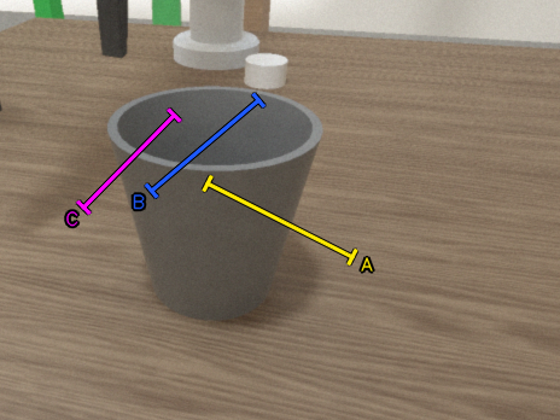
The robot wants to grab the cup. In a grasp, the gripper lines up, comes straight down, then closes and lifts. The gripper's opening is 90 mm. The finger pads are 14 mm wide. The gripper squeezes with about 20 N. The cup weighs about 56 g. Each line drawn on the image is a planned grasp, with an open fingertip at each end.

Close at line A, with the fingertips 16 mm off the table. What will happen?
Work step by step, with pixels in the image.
Open fingertips: [207, 183] and [352, 257]
Way in: clear.
The fingers overlap it by 59 mm from their tips.
They meet a corner or a slope.
That's too steep for friction to hold.
Answer: It slips out as the fingers close.
